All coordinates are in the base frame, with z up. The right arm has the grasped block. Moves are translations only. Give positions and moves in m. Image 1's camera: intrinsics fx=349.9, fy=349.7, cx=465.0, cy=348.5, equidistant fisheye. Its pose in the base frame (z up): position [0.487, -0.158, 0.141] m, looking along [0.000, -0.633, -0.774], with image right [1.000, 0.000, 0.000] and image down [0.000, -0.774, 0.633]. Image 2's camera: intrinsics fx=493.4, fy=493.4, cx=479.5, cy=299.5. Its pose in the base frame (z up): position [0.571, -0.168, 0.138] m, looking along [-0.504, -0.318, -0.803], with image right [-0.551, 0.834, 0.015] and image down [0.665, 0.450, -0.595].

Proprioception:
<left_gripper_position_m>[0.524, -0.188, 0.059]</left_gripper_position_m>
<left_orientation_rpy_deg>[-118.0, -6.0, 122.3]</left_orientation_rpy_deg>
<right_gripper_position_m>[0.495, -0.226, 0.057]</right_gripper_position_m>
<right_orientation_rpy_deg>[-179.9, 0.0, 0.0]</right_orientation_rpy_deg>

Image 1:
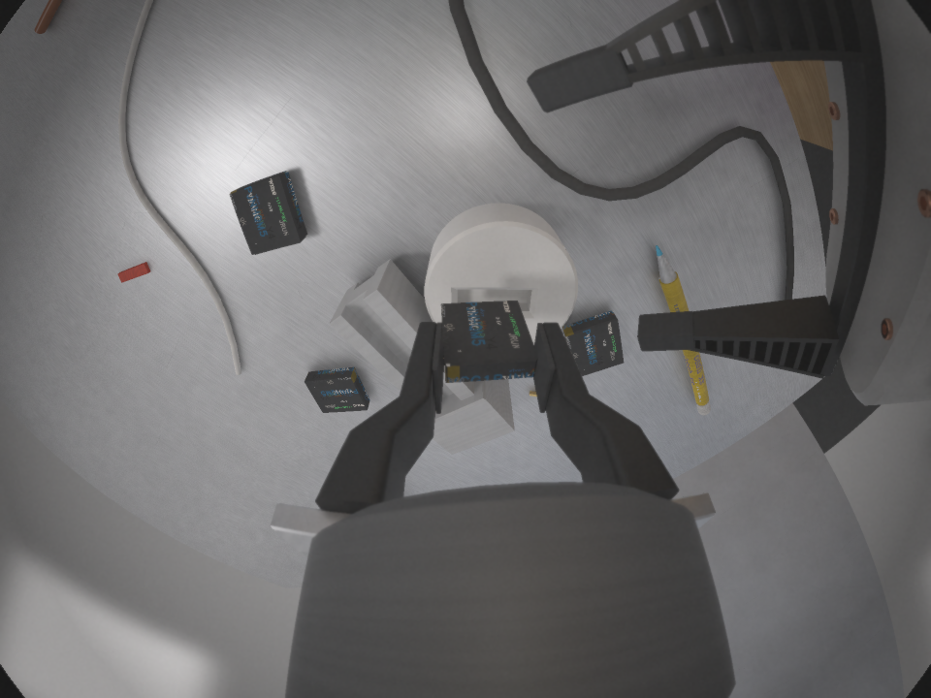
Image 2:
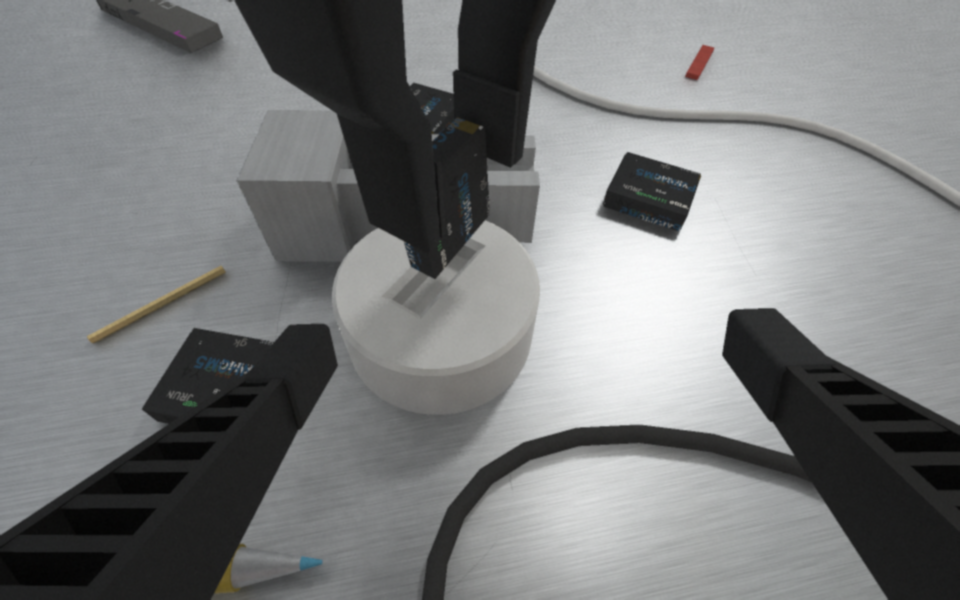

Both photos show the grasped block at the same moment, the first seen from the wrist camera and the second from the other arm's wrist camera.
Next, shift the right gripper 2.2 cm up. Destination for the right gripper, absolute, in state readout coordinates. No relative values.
[0.495, -0.226, 0.079]

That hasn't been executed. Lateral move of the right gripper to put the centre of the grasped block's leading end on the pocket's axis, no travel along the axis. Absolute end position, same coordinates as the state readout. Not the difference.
[0.501, -0.228, 0.057]

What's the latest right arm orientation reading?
[-179.9, 0.0, 0.0]
